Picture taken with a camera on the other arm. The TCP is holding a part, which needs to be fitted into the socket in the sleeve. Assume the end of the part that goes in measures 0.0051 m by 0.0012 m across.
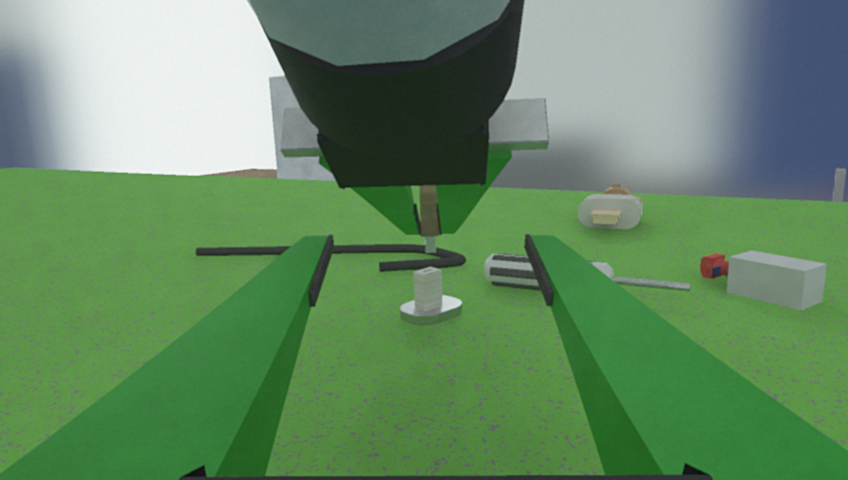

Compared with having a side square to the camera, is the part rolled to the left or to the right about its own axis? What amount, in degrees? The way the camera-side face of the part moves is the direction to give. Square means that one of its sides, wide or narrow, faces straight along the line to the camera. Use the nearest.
Unclear from this view: somewhere between 37° left and 9° right. A closer look or another angle would help.
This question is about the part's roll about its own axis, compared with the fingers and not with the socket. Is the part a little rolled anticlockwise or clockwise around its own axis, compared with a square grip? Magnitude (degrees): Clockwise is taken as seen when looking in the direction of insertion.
Hard to tell from this view: probably between 7° clockwise and 39° anticlockwise. I'd look again from closer, or from another side.
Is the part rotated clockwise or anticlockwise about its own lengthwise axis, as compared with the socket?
clockwise
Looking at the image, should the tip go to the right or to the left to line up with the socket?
left
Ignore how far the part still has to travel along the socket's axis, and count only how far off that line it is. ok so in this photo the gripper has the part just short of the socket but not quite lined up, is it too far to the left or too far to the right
too far to the right
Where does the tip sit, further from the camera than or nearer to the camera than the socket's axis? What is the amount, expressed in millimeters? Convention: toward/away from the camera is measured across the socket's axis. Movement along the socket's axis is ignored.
0.5 mm nearer
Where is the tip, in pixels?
(430, 252)
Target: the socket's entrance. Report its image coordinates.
(427, 270)
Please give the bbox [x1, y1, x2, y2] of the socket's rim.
[421, 269, 432, 272]
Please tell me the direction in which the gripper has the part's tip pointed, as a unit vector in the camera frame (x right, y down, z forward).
[0.04, 0.98, 0.21]
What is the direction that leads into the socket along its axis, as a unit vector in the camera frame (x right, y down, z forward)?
[0.04, 0.98, 0.21]
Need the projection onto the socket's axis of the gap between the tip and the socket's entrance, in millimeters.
9.5
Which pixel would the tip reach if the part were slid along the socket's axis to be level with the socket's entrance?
(431, 270)
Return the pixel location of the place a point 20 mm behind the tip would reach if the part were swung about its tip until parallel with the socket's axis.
(429, 212)
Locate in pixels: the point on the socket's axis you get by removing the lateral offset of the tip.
(426, 252)
